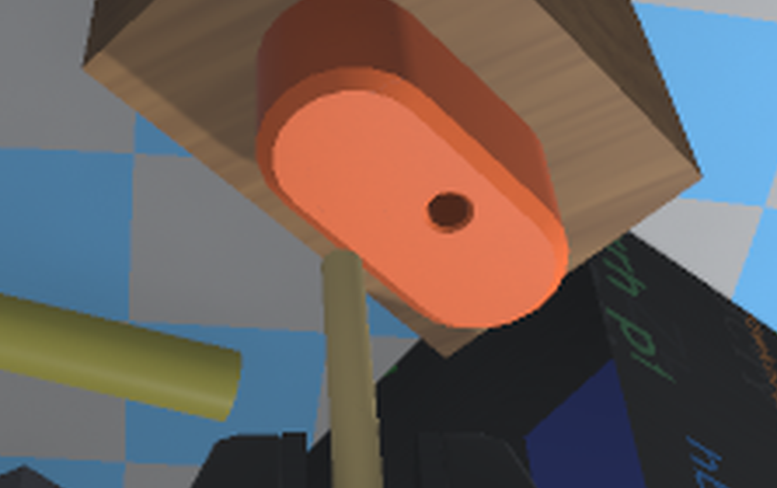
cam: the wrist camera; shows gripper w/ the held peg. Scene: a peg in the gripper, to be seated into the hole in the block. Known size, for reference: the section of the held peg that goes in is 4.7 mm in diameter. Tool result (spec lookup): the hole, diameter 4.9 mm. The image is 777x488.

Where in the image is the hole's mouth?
(448, 212)
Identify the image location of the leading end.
(341, 266)
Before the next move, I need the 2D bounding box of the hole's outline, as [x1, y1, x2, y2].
[427, 195, 469, 229]
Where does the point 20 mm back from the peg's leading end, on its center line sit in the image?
(350, 381)
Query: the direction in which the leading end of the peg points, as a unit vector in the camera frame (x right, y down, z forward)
[-0.02, -0.70, 0.71]
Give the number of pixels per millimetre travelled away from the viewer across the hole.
6.9
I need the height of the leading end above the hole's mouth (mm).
8
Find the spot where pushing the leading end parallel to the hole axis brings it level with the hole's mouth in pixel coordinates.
(339, 224)
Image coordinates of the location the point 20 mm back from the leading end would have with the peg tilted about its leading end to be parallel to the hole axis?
(350, 387)
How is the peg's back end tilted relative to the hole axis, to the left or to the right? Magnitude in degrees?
0°
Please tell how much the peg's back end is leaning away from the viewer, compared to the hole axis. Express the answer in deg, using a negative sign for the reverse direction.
-2
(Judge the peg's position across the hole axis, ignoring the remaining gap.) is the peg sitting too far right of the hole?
no
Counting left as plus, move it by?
-13 mm
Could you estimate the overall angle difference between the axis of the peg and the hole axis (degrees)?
2
